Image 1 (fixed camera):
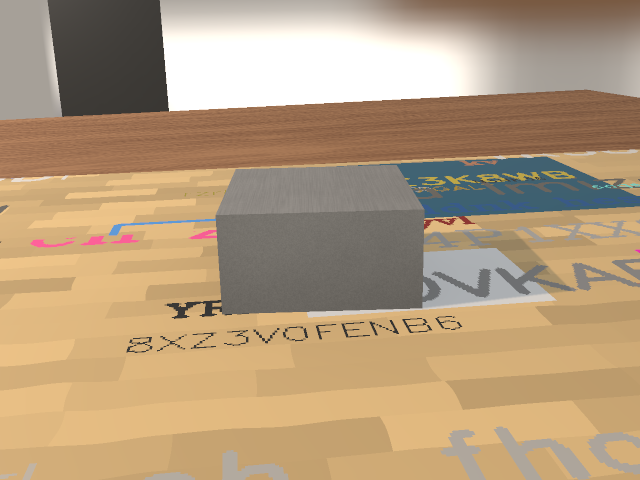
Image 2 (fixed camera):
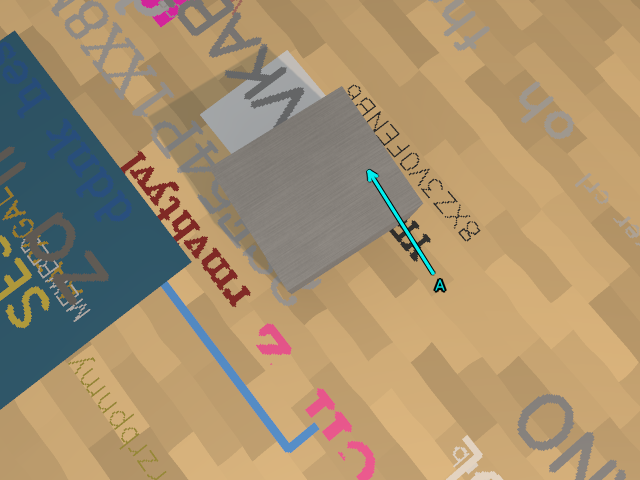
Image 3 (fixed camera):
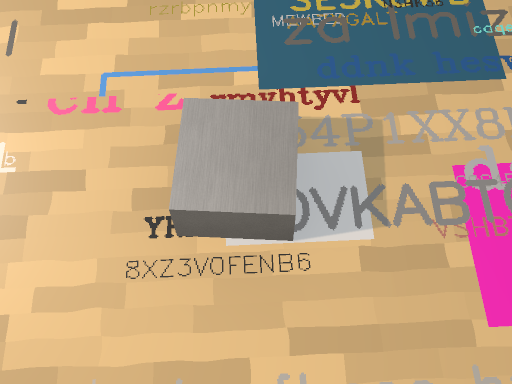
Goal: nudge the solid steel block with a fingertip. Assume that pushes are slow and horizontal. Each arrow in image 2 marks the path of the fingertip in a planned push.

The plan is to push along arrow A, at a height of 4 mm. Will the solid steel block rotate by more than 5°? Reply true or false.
true
